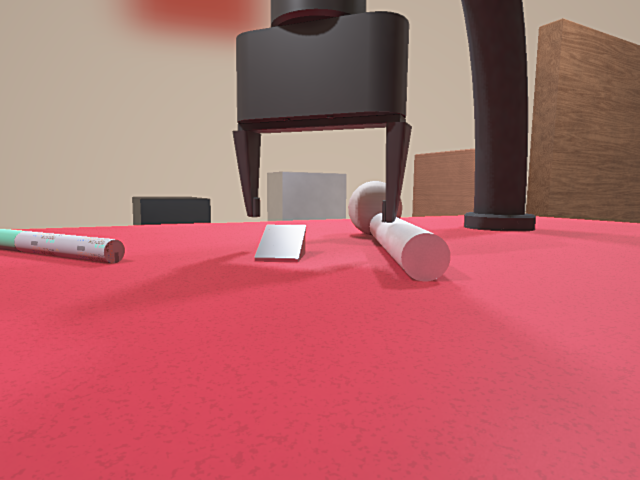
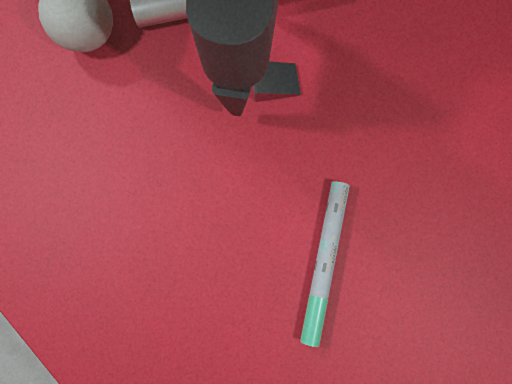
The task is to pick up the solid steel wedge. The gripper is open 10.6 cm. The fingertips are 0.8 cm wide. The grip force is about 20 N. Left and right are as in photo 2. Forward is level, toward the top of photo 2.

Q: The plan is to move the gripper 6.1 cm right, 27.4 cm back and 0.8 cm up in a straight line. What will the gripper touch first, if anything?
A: Nothing
